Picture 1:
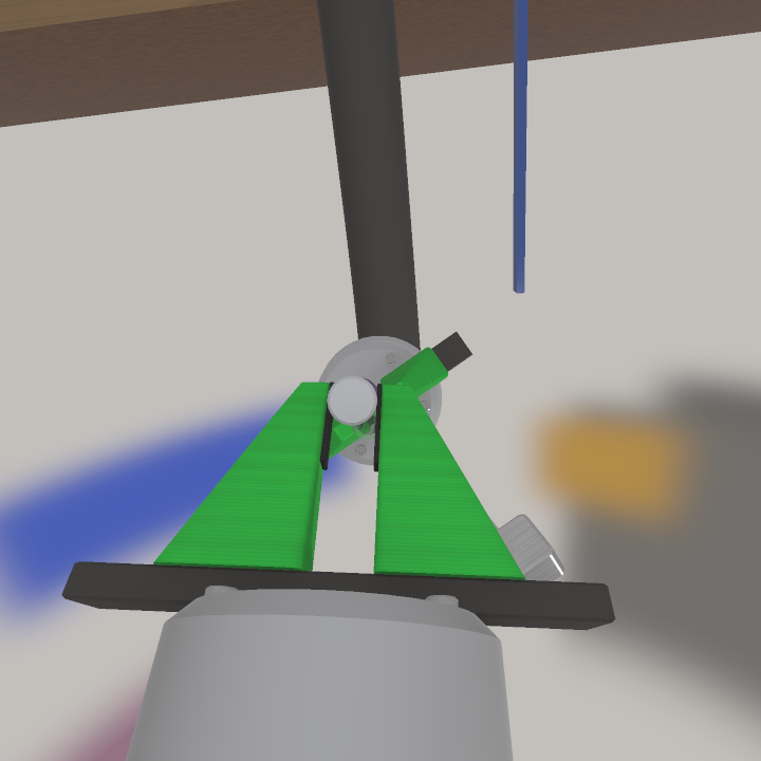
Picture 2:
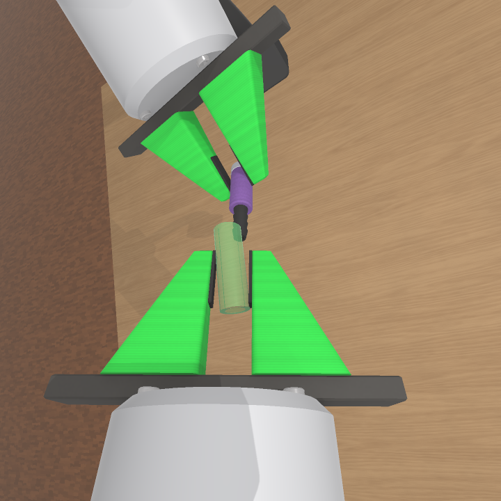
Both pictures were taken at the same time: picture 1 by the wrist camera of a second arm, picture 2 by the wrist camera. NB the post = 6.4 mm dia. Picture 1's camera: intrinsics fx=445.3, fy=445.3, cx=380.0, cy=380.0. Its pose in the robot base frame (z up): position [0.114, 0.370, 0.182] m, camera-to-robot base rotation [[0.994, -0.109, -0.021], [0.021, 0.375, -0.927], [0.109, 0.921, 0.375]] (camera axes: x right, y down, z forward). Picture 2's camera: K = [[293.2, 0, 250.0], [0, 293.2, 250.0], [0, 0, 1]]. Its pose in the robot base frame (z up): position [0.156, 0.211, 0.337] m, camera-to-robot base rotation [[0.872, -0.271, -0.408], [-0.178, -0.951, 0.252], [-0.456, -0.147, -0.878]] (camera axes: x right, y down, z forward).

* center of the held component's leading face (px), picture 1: [367, 424]
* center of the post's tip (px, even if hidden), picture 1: [363, 394]
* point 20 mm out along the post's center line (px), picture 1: [366, 392]
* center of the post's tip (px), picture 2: [239, 238]
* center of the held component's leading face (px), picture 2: [227, 228]
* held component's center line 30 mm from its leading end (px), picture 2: [234, 306]
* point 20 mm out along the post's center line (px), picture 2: [238, 282]
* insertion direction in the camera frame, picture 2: [0.01, -0.83, 0.56]
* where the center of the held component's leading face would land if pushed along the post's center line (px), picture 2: [227, 224]
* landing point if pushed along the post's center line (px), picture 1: [367, 425]

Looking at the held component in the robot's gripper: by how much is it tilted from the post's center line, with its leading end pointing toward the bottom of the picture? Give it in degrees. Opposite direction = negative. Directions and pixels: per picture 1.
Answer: +11

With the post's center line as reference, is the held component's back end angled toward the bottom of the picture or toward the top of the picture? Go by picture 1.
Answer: up

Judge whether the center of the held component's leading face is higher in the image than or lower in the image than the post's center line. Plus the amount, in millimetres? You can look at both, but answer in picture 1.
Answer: lower, 9.4 mm

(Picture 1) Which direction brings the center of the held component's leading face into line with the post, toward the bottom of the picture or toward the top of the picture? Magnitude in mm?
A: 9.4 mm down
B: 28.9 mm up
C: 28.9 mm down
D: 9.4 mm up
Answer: D

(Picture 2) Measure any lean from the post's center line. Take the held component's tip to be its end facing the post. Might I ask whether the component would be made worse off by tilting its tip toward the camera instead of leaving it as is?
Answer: Yes

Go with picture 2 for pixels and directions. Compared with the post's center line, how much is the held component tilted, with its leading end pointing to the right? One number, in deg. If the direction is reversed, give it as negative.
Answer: -8

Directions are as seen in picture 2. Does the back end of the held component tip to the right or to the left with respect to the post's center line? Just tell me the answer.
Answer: right
